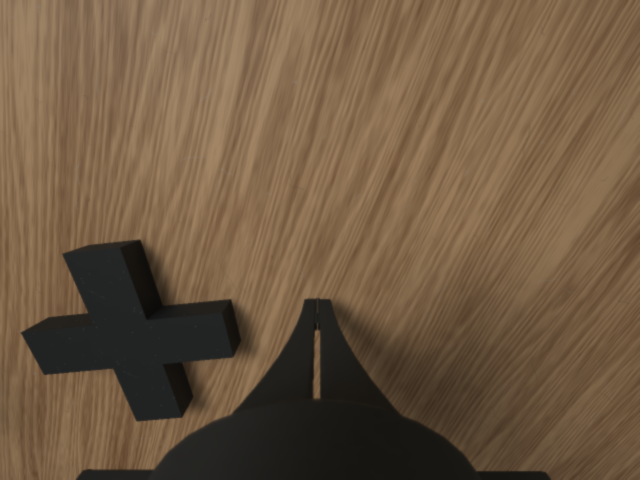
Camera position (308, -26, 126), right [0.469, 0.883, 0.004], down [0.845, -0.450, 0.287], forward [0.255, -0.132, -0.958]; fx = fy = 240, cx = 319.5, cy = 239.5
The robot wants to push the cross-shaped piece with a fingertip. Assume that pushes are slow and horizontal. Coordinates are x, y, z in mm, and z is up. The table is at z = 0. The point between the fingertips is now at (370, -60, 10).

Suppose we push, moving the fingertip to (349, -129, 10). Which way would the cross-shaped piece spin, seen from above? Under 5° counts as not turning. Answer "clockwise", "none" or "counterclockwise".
none

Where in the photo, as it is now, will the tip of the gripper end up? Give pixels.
(192, 324)

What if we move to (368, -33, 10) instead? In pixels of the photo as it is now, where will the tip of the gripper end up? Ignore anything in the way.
(360, 278)

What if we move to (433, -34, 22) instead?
(412, 384)
